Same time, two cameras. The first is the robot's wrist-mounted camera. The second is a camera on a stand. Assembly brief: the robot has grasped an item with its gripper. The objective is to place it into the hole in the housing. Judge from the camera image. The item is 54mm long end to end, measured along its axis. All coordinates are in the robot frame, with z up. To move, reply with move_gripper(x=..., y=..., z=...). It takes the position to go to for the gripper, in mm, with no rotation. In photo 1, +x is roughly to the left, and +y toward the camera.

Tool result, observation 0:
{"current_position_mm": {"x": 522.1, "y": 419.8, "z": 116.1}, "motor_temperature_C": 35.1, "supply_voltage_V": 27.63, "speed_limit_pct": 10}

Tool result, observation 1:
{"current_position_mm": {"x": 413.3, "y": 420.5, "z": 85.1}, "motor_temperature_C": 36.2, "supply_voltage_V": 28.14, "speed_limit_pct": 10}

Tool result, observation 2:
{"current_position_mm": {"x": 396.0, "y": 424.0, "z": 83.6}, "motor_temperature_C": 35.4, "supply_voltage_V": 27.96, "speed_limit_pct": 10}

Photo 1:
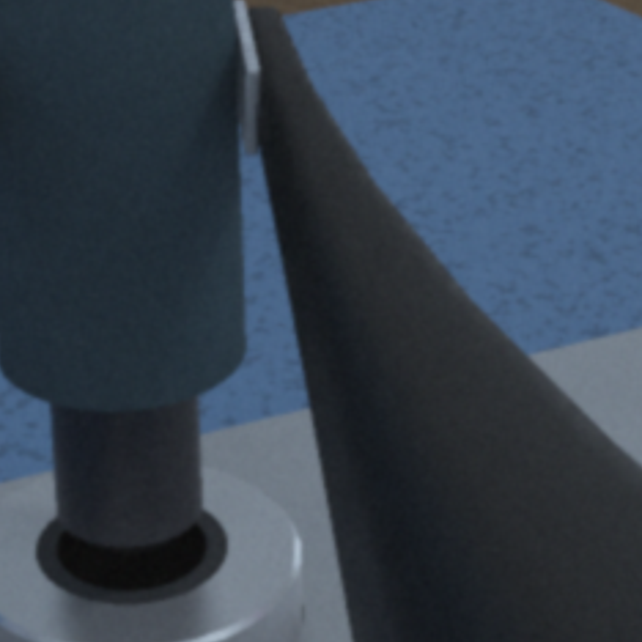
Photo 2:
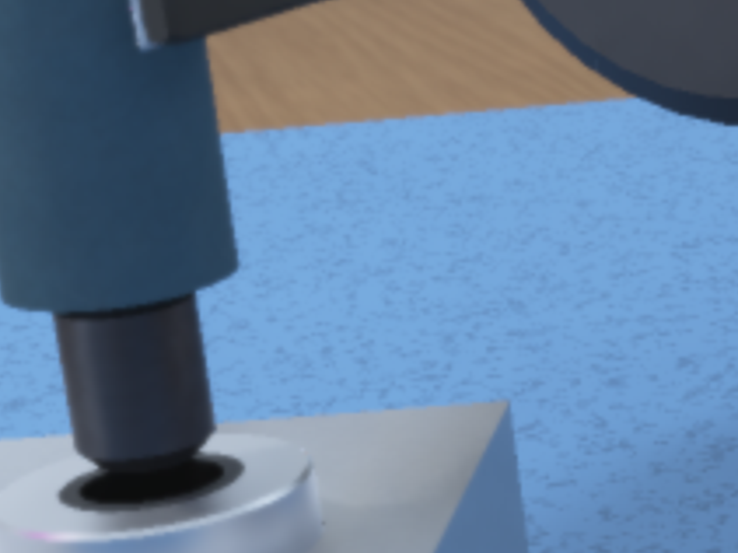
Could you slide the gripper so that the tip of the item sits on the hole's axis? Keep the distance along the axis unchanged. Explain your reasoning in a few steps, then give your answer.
Now at {"x": 396.0, "y": 424.0, "z": 83.6}
Move by {"x": 0.0, "y": -0.1, "z": 0.0}
x: 396.0 + 0.0 = 396.0
y: 424.0 - 0.1 = 423.9
z: 83.6 + 0.0 = 83.6
Answer: move_gripper(x=396.0, y=423.9, z=83.6)
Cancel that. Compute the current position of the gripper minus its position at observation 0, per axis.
{"x": -126.1, "y": 4.2, "z": -32.5}
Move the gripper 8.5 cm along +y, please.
move_gripper(x=396.0, y=509.0, z=83.6)
